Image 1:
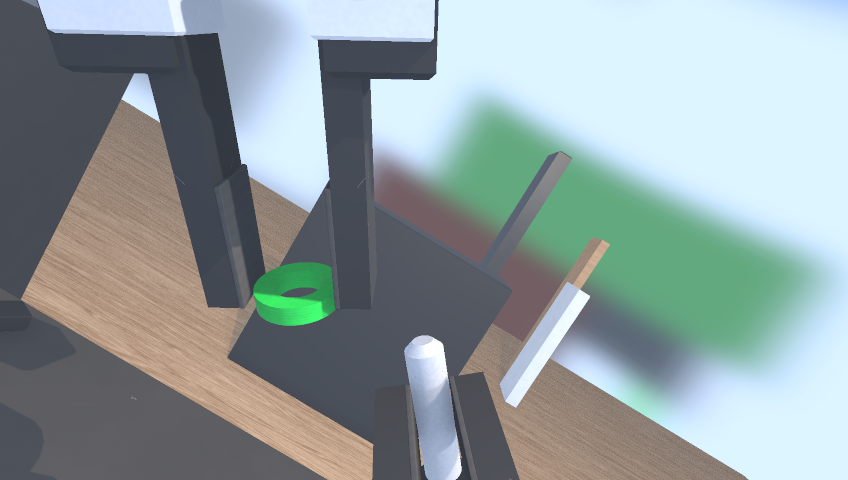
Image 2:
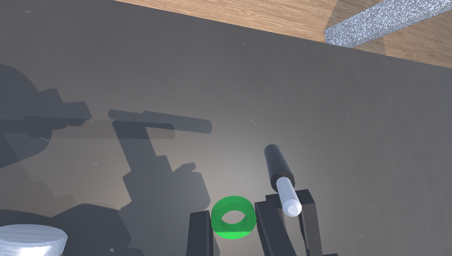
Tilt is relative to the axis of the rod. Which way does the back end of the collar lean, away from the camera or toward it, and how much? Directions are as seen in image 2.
Away from the camera, 14 degrees.

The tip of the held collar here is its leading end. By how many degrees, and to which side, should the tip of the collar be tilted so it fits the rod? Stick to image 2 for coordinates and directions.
10° to the right

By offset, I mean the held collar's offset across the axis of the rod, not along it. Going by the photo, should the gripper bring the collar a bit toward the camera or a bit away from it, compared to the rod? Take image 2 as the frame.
A bit away from the camera, 4.7 mm.

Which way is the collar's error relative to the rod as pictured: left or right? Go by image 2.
Left

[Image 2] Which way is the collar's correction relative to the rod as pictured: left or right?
Right
